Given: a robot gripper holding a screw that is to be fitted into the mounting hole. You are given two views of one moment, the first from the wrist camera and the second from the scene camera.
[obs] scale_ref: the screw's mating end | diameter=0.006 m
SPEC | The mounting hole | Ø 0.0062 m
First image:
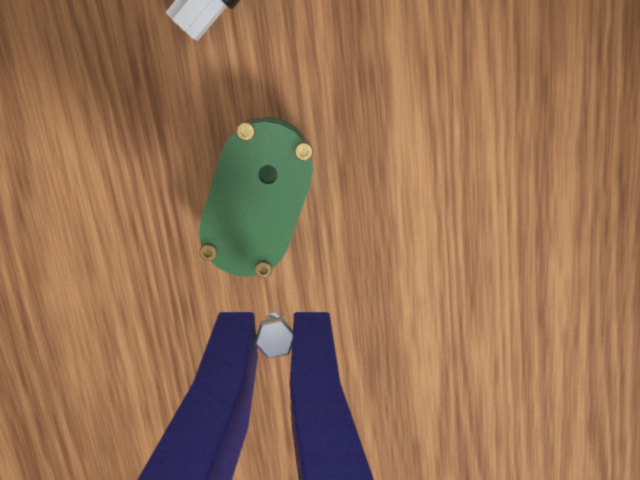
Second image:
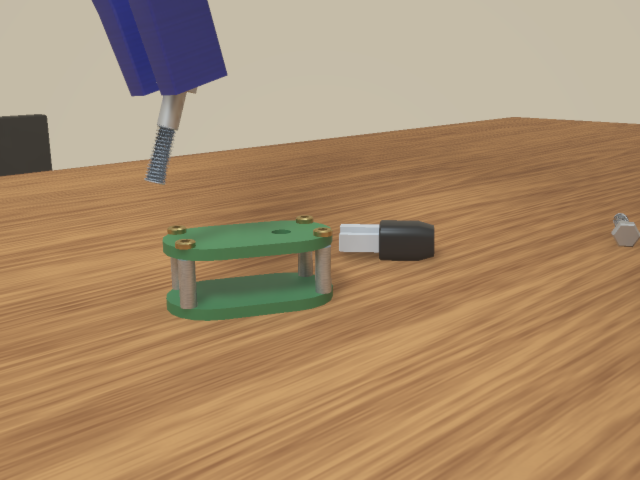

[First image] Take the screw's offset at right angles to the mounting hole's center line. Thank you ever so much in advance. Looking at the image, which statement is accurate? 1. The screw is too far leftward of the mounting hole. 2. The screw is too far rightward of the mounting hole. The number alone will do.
2

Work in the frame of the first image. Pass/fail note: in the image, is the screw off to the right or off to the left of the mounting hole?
Off to the right

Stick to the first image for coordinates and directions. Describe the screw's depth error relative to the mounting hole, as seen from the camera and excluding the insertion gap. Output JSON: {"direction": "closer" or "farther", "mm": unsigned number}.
{"direction": "farther", "mm": 41}

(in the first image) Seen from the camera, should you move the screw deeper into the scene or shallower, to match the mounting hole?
Shallower

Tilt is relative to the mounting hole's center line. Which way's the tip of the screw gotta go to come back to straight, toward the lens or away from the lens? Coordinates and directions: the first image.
Toward

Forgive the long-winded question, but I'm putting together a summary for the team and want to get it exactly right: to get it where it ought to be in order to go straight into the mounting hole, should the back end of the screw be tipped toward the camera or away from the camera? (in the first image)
Away

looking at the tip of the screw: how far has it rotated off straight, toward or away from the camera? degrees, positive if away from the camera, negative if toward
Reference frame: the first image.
+17.0°
